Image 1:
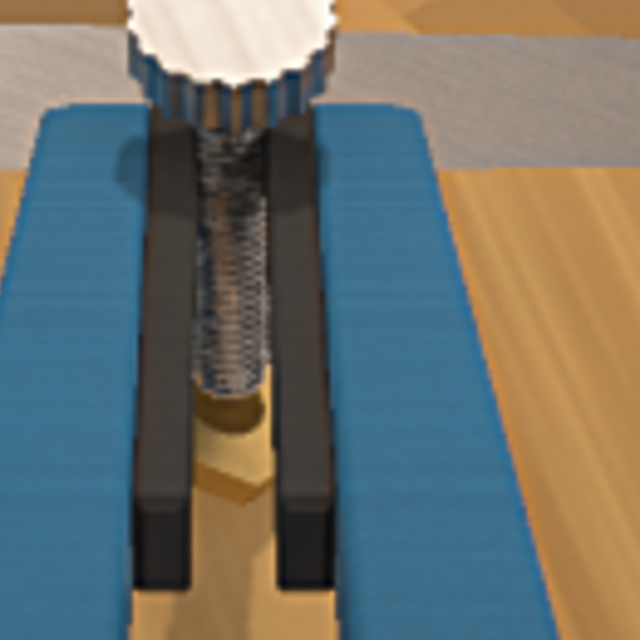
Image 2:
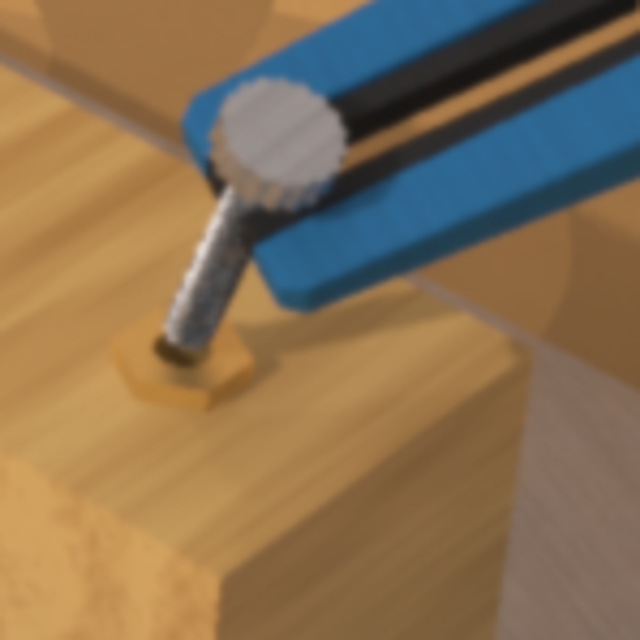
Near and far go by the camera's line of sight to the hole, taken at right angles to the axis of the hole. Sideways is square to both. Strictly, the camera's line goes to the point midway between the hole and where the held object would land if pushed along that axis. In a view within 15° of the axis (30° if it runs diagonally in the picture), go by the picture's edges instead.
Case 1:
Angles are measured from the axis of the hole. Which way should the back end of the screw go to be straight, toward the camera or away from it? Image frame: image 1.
Away from the camera, by 9°.
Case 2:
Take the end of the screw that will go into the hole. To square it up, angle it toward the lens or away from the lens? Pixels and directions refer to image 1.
Toward the lens
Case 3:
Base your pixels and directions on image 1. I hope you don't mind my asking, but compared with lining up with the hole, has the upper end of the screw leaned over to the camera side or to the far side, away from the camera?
Camera side
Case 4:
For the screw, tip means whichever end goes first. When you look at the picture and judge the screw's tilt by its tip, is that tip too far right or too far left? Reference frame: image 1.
The tip is too far right.
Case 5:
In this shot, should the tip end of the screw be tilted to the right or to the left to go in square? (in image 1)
It should be tilted to the left.
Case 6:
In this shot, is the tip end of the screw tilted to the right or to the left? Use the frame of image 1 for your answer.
It's tilted to the right.
